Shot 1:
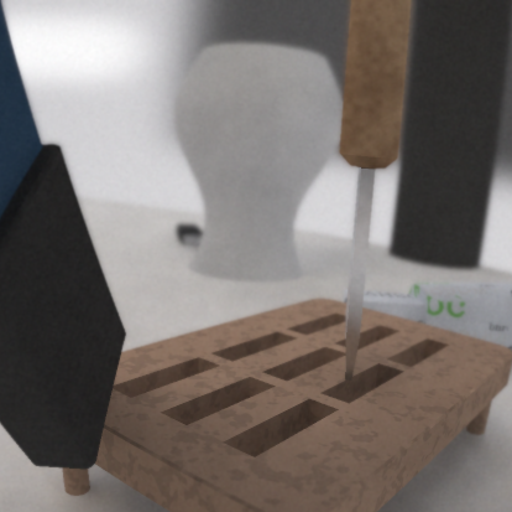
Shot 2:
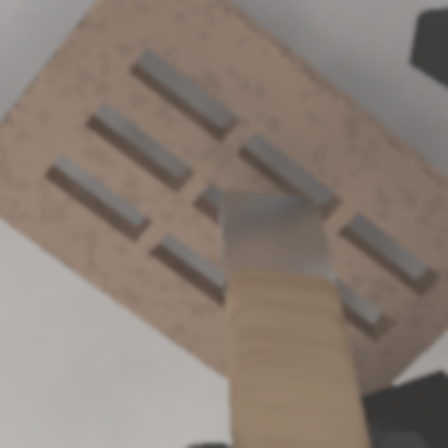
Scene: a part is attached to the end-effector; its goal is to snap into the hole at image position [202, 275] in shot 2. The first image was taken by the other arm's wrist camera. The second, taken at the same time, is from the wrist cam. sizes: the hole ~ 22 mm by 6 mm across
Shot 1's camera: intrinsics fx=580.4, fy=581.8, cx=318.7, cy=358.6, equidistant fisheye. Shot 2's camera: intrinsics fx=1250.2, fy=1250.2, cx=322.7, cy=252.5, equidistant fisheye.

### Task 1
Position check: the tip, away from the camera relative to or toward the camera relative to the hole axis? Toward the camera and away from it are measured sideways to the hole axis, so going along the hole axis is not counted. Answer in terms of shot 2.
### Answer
Toward
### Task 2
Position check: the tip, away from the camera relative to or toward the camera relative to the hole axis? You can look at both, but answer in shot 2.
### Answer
Toward
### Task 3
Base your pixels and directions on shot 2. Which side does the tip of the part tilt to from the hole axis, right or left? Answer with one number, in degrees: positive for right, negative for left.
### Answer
-2
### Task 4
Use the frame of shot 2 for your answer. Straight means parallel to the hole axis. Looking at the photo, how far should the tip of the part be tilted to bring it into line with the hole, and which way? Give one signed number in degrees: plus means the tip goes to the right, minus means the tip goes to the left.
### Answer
2°
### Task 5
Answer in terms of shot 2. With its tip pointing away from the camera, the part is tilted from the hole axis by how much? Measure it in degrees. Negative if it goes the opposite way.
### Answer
-2
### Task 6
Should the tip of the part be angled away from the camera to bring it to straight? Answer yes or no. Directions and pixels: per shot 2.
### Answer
yes
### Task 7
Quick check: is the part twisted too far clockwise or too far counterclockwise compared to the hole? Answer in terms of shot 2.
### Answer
counterclockwise
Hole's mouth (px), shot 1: (256, 345)
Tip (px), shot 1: (348, 362)
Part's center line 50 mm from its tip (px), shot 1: (372, 95)
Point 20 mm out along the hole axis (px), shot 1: (263, 251)
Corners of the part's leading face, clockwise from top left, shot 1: (345, 346), (351, 347), (351, 380), (345, 379)
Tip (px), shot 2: (268, 196)
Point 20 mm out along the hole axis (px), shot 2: (198, 324)
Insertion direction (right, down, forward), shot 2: [-0.05, -0.43, 0.90]
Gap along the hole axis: 2.1 mm
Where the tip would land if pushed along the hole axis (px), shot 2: (268, 192)
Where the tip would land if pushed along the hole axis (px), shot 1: (347, 372)
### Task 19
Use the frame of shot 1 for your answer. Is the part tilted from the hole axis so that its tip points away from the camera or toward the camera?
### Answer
Away
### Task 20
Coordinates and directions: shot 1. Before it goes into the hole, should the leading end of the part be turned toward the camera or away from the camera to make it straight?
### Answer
toward
